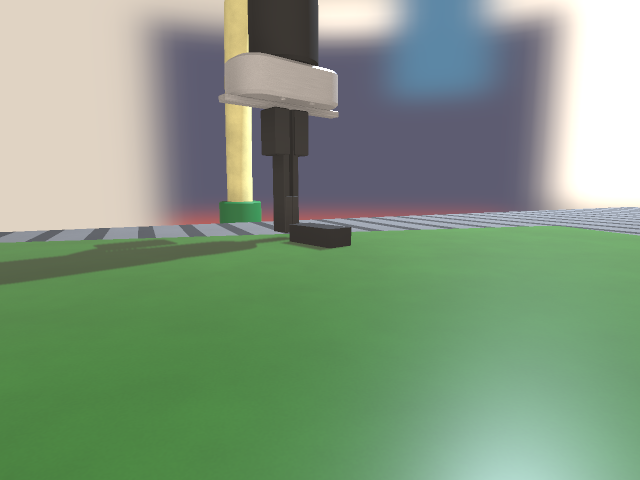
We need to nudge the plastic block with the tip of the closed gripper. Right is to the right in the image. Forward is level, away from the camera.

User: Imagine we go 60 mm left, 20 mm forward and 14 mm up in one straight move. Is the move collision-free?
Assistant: Yes
